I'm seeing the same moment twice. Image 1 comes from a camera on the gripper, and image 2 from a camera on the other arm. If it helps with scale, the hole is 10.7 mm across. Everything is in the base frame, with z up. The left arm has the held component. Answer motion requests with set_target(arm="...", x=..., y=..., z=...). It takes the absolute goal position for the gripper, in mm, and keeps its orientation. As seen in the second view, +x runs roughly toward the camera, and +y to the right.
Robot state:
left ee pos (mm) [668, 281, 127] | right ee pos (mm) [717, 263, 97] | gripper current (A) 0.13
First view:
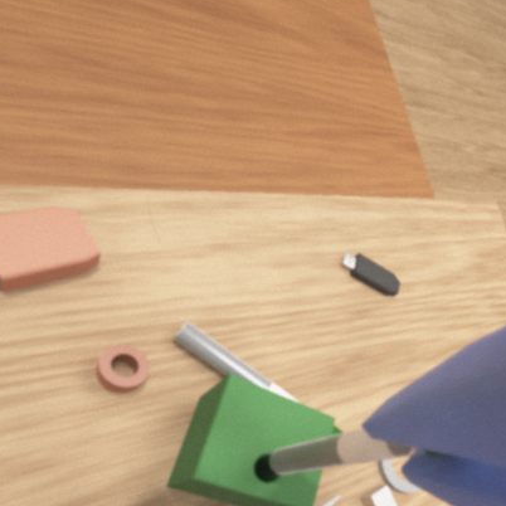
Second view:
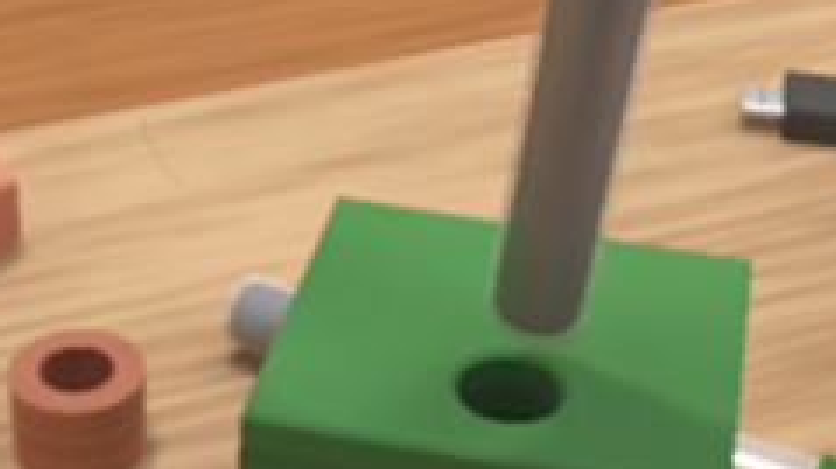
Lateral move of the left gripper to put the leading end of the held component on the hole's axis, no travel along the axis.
set_target(arm="left", x=670, y=279, z=127)
